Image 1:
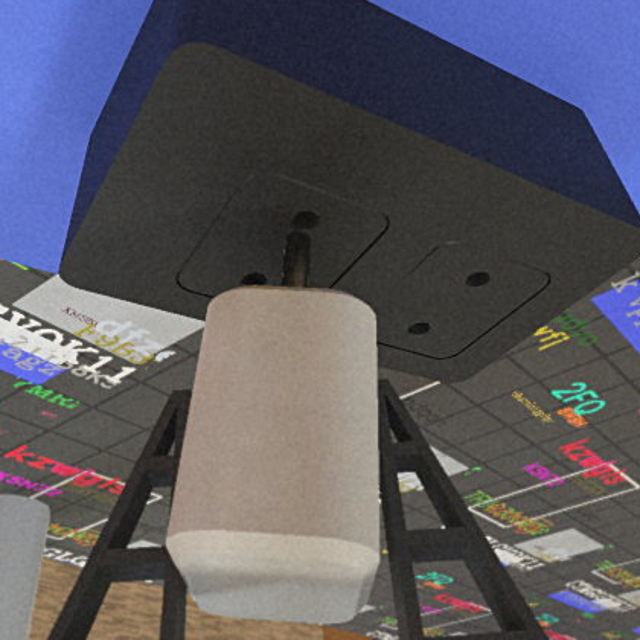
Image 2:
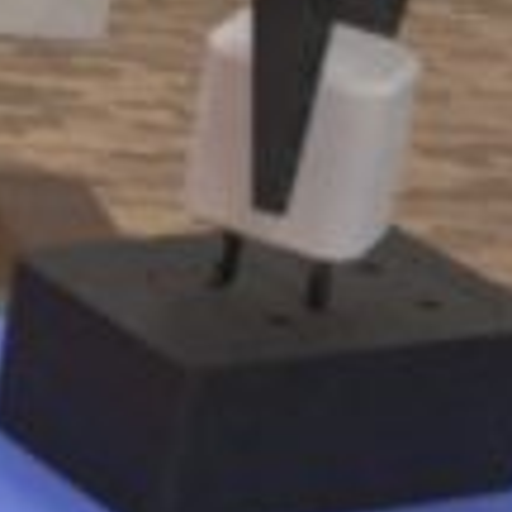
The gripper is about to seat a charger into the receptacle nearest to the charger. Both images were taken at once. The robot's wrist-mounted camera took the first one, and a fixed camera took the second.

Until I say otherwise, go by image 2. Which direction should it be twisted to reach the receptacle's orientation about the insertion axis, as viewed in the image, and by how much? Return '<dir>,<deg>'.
clockwise,30
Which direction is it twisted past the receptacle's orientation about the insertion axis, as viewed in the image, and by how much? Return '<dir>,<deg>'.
counterclockwise,30
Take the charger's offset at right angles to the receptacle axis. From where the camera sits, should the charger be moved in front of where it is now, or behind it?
in front
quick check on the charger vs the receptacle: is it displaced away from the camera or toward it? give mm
away from the camera, 2.4 mm
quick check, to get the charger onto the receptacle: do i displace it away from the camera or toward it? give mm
toward the camera, 2.4 mm
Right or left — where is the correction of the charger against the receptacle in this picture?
Left
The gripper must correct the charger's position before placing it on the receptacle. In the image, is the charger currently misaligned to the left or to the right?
To the right
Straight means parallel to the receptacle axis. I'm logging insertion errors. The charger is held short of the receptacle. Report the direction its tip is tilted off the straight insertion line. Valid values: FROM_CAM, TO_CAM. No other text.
FROM_CAM
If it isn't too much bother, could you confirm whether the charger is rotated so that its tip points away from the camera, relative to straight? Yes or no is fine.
Yes
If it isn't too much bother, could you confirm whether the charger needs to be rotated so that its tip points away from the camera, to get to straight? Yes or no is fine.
No
